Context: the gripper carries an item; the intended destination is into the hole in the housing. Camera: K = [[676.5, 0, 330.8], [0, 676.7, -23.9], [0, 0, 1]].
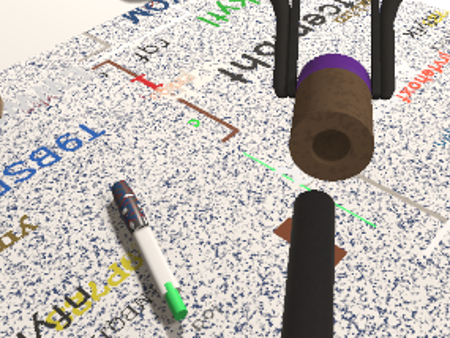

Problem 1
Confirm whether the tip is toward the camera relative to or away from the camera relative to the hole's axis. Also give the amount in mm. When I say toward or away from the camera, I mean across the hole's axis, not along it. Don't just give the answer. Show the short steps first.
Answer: Tip at [314, 202], hole at [331, 147]
Gap along the axis ≈ 17.2 mm
Pushed straight in, it lands at [319, 140]
Its miss has a component of 6.1 px toward the camera
Scale that way ≈ 4.15 px/mm
Offset = 6.1 / 4.15 = 1.5 mm
Final answer: Toward, 1.5 mm

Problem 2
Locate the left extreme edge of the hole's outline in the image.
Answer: [312, 146]

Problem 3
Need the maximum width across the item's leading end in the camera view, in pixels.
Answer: 29 px

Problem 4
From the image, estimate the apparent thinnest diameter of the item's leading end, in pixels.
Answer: 23 px

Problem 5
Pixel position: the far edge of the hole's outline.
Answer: [330, 162]

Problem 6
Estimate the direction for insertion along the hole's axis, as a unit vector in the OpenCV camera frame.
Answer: [0.03, -0.40, 0.92]

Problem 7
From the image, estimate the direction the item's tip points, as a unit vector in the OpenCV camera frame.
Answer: [0.02, -0.39, 0.92]

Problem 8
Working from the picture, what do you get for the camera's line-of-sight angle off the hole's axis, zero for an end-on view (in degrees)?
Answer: 38 deg

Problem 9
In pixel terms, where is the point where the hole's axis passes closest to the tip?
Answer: [328, 209]

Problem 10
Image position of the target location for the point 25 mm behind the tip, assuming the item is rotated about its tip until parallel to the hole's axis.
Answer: [305, 328]
